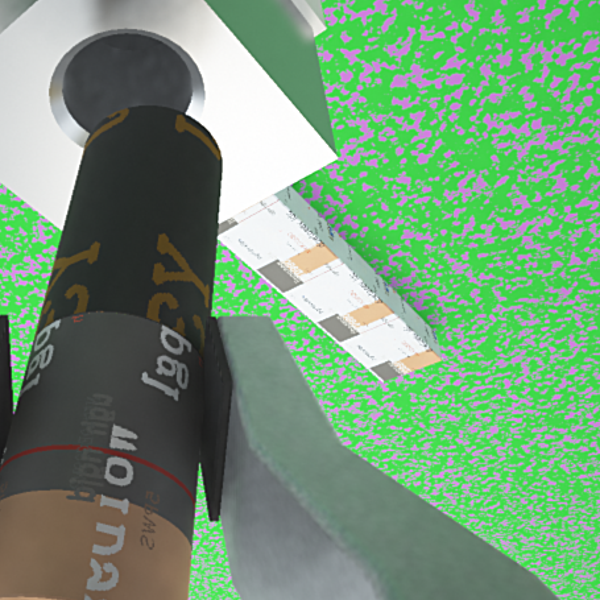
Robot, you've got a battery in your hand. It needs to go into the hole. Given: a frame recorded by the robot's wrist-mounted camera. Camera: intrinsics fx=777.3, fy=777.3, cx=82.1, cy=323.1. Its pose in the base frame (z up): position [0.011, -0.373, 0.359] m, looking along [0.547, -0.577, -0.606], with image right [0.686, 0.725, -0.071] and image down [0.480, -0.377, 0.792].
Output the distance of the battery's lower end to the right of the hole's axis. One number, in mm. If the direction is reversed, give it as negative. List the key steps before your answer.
Tip at (152,163), hole at (126,99)
Gap along the axis ≈ 16.7 mm
Pushed straight in, it lands at (154,95)
Its miss has a component of 27.2 px right
Scale that way ≈ 6.15 px/mm
Offset = 27.2 / 6.15 = 4.4 mm
So: 4.4
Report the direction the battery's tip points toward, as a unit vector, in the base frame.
[0.09, 0.05, -1.00]
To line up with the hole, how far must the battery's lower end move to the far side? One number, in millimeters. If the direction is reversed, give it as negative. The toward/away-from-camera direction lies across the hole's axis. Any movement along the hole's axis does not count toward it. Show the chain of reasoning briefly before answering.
Tip at (152,163), hole at (126,99)
Gap along the axis ≈ 16.7 mm
Pushed straight in, it lands at (154,95)
Its miss has a component of 5.2 px to the near side
Scale that way ≈ 5.16 px/mm
Offset = 5.2 / 5.16 = 1.0 mm
So: 1.0
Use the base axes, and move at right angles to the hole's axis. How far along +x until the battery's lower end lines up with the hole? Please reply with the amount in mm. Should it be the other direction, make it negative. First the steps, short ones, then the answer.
Move right ≈ -4.4 mm, along [0.67, 0.74, 0.00]
Move to the far side ≈ 1.0 mm, along [0.74, -0.67, 0.00]
x: -4.4 × 0.67 + 1.0 × 0.74 = -2.2 mm
So: -2.2
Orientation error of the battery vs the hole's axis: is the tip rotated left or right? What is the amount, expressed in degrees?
5 deg right
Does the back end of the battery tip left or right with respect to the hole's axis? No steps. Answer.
left
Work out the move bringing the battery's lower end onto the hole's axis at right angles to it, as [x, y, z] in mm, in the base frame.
[-2.2, -4.0, 0.0]
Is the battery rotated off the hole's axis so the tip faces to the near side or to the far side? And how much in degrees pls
2 deg to the far side
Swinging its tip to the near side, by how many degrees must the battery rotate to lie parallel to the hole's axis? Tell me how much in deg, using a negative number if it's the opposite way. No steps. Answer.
2
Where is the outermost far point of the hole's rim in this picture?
(125,151)
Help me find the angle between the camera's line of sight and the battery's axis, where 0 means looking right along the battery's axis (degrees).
39
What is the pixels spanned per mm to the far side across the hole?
5.1
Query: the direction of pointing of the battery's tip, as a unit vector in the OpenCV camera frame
[0.17, -0.77, 0.62]
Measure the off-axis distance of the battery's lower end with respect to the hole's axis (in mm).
4.5
